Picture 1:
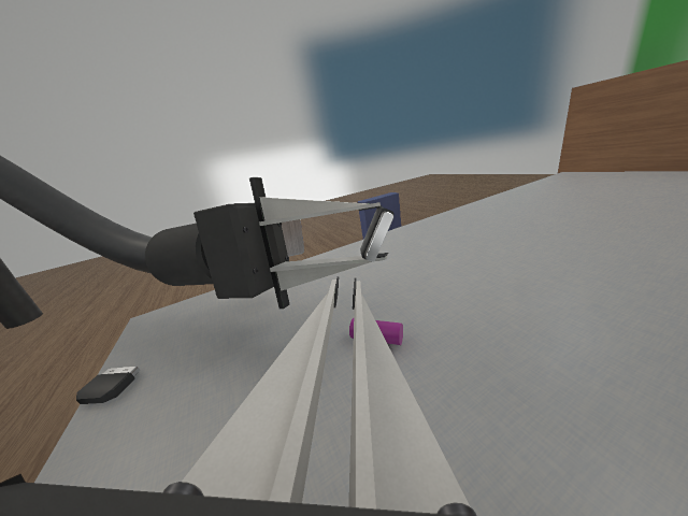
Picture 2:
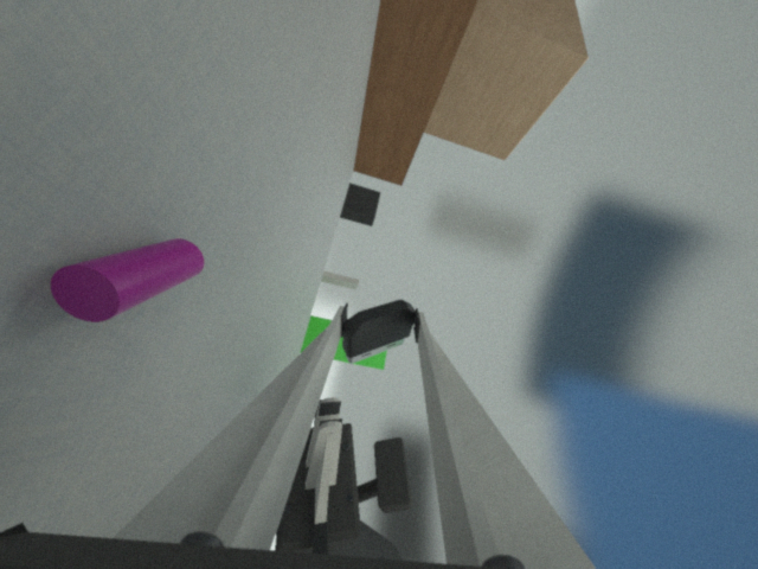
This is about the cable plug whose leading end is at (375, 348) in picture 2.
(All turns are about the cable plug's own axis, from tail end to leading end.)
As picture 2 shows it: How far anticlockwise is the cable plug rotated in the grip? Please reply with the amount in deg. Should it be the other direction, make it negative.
+31
